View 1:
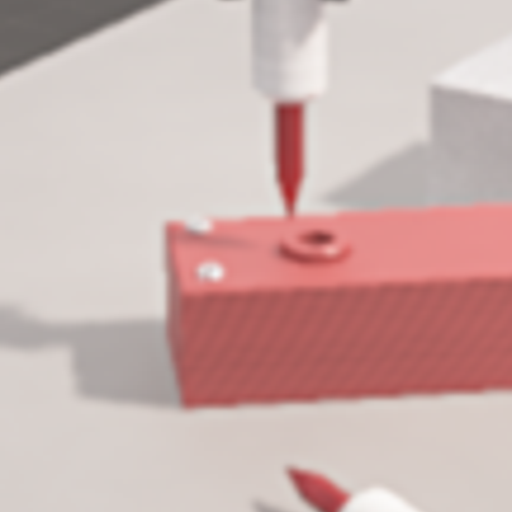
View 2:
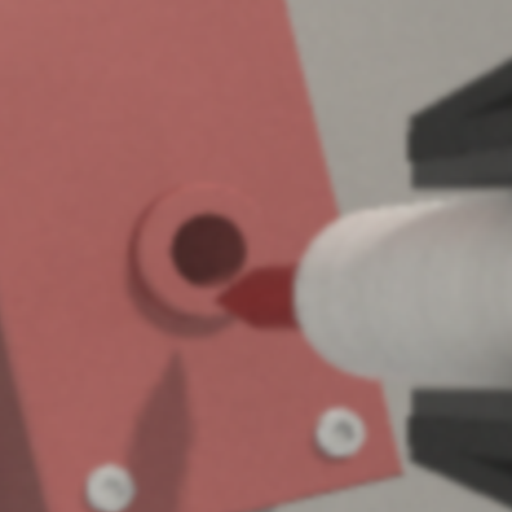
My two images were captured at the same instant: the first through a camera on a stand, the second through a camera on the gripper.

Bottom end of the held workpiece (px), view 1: [290, 218]
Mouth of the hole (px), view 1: [316, 238]
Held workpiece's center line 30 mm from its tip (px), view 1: [288, 54]
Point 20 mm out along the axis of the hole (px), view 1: [315, 129]
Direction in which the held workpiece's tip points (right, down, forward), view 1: [0.01, 0.93, 0.36]
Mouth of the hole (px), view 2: [208, 250]
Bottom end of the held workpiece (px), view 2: [218, 300]
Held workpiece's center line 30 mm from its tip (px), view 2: [424, 292]
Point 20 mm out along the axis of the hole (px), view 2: [330, 238]
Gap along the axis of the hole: 3.2 mm
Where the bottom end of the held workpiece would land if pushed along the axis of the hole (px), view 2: [201, 300]
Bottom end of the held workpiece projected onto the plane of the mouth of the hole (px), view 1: [290, 236]
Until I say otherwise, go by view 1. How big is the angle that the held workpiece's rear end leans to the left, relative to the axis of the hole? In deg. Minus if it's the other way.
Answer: 0.2
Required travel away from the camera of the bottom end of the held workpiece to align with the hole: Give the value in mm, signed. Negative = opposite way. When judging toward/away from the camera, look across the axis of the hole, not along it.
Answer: -1.2
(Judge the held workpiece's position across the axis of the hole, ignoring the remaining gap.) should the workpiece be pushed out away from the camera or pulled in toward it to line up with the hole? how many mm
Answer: pulled in toward the camera, 1.2 mm
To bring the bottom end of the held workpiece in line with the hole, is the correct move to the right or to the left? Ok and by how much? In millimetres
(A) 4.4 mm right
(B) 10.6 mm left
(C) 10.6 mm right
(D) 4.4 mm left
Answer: A
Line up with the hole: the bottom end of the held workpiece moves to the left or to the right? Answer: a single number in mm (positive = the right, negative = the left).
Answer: 4.4
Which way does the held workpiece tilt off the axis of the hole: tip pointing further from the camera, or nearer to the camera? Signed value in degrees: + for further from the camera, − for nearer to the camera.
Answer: 0.2
